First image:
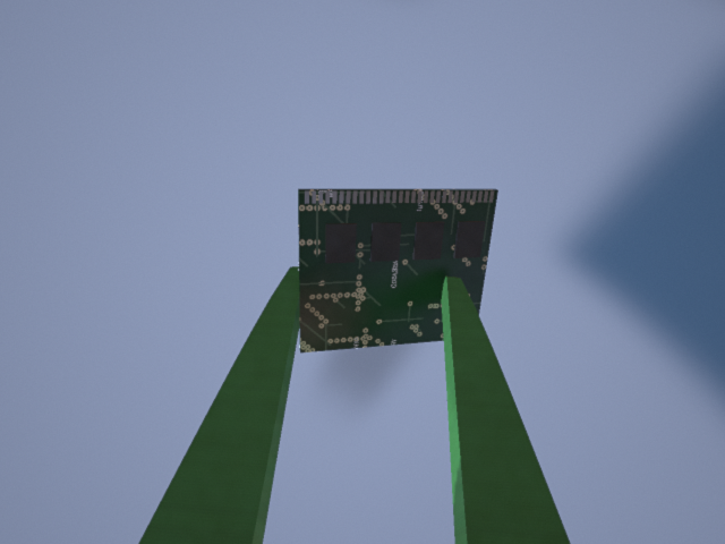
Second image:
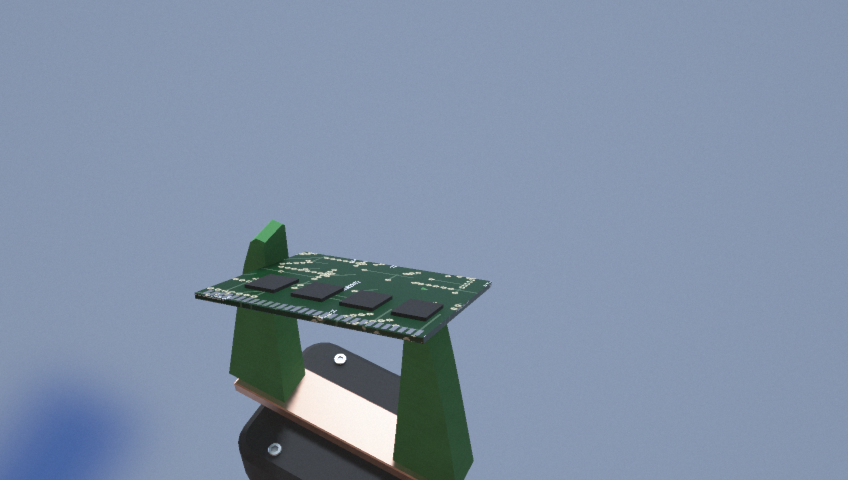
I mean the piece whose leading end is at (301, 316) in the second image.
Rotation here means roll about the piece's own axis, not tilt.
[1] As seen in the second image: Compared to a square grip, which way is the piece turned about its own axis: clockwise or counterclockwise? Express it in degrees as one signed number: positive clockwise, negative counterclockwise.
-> -15

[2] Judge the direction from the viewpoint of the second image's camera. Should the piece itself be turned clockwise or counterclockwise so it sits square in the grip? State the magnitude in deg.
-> clockwise, 15 degrees

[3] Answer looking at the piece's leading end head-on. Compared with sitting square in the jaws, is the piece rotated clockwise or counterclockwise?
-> counterclockwise
